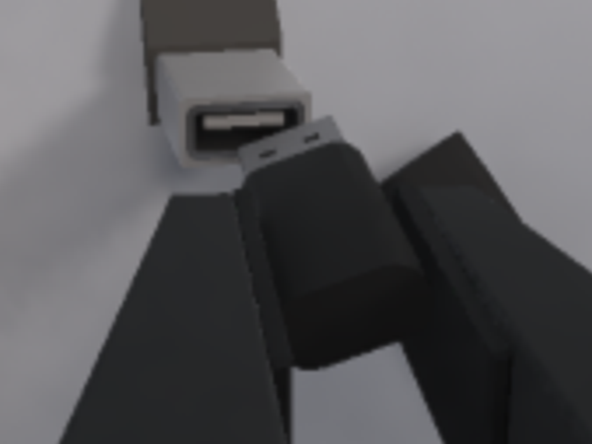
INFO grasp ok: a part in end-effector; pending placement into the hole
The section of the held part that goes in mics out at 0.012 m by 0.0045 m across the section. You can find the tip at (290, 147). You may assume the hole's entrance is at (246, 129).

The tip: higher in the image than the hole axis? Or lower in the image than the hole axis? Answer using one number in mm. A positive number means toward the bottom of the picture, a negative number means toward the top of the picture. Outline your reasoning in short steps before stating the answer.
Tip at (290, 147), hole at (246, 129)
Gap along the axis ≈ 2.7 mm
Pushed straight in, it lands at (284, 140)
Its miss has a component of 12.9 px toward the bottom of the picture
Scale that way ≈ 7.89 px/mm
Offset = 12.9 / 7.89 = 1.6 mm
Answer: 1.6

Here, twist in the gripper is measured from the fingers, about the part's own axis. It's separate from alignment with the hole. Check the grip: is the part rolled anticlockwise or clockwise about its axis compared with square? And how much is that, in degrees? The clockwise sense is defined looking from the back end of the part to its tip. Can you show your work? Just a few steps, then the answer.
Across its tip, its midline runs from (242, 164) to (337, 130)
Square in the fingers, that would run from (239, 148) to (340, 146)
So it's rolled about 20° anticlockwise
Answer: anticlockwise, 20 degrees

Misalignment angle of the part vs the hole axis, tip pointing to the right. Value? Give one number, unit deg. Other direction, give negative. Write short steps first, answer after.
Tip at (290, 147)
30 mm back along its center line: (327, 249)
If it were straight, that would be at (363, 249)
The difference has a component of 35.9 px to the left
At about 10.15 px/mm, that's 35.9 / 10.15 = 3.5 mm
Its back end leans asin(3.5 / 30) = 7° that way, so its tip points to the right
Answer: 7

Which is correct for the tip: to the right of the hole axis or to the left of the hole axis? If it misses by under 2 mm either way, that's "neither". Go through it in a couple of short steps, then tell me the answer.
Tip at (290, 147), hole at (246, 129)
Gap along the axis ≈ 2.7 mm
Pushed straight in, it lands at (284, 140)
Its miss has a component of 39.0 px to the right
Scale that way ≈ 8.16 px/mm
Offset = 39.0 / 8.16 = 4.8 mm
Answer: right

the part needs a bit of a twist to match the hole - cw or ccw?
cw
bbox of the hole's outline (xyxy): [194, 106, 297, 152]
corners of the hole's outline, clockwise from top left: (194, 113), (297, 106), (296, 146), (194, 152)
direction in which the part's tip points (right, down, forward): [-0.07, -0.26, 0.96]
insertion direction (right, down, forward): [-0.19, -0.26, 0.95]
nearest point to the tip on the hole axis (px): (250, 136)
